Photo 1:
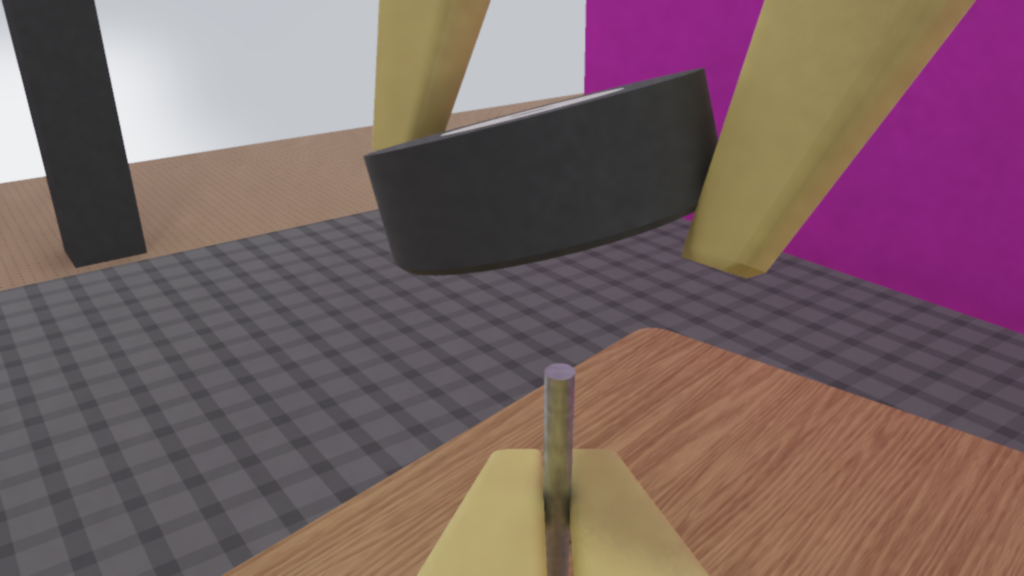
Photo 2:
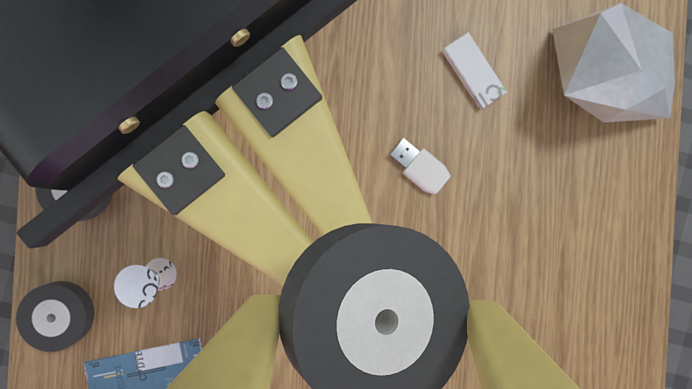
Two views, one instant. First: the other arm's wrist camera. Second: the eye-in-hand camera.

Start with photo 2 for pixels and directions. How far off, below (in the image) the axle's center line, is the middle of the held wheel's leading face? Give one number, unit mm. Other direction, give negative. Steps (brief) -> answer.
Leading end at (362, 309), axle at (354, 292)
Gap along the axis ≈ 17.4 mm
Pushed straight on, it lands at (359, 296)
Its miss has a component of 4.6 px down in the image
Scale that way ≈ 4.26 px/mm
Offset = 4.6 / 4.26 = 1.1 mm
Final answer: 1.1
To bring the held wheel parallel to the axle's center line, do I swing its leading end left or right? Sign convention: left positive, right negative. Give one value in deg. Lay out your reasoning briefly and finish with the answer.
Leading end at (362, 309)
10 mm back along its center line: (382, 319)
If it were straight, that would be at (364, 319)
The difference has a component of 17.7 px right
At about 5.35 px/mm, that's 17.7 / 5.35 = 3.3 mm
Its back end leans asin(3.3 / 10) = 19° that way, so its leading end points left
Final answer: -19
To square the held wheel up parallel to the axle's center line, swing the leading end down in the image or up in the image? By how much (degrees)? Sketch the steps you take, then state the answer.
Leading end at (362, 309)
10 mm back along its center line: (382, 319)
If it were straight, that would be at (364, 319)
The difference has a component of 1.3 px down in the image
At about 5.39 px/mm, that's 1.3 / 5.39 = 0.2 mm
Its back end leans asin(0.2 / 10) = 1° that way, so its leading end points up in the image
Final answer: down, 1°
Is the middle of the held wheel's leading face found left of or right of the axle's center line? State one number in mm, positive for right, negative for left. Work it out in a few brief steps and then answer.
Leading end at (362, 309), axle at (354, 292)
Gap along the axis ≈ 17.4 mm
Pushed straight on, it lands at (359, 296)
Its miss has a component of 5.8 px right
Scale that way ≈ 4.24 px/mm
Offset = 5.8 / 4.24 = 1.4 mm
Final answer: 1.4
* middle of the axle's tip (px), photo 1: (559, 371)
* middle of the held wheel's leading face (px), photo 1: (558, 224)
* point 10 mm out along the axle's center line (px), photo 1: (561, 293)
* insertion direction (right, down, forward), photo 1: [0.00, 0.89, 0.45]
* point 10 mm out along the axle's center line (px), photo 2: (355, 298)
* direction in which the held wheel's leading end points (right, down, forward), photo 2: [-0.35, 0.01, 0.94]
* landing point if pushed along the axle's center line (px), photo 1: (555, 363)
